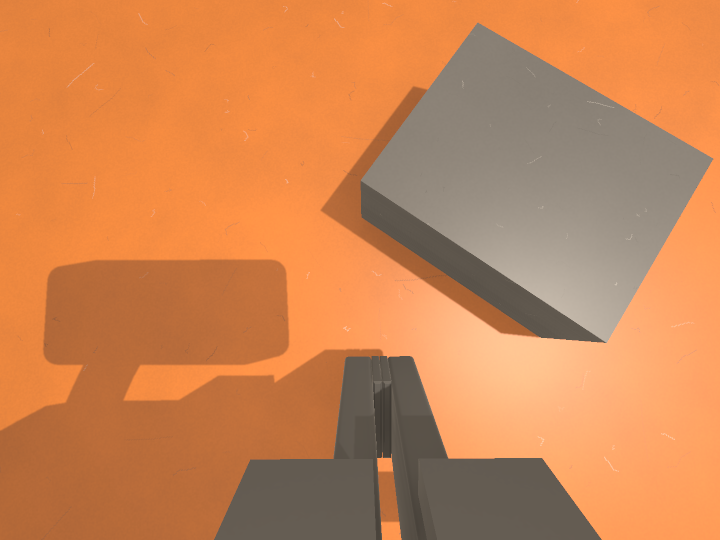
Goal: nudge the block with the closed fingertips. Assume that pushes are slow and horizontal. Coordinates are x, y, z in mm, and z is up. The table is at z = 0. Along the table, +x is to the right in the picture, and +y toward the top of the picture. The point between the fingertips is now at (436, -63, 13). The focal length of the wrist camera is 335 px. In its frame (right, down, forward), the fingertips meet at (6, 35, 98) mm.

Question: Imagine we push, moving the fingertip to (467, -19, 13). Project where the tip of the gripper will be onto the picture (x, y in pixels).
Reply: (476, 240)

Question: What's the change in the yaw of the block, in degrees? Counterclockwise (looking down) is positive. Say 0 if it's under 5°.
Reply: 0

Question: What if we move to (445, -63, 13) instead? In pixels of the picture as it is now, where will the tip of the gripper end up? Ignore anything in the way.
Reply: (410, 389)
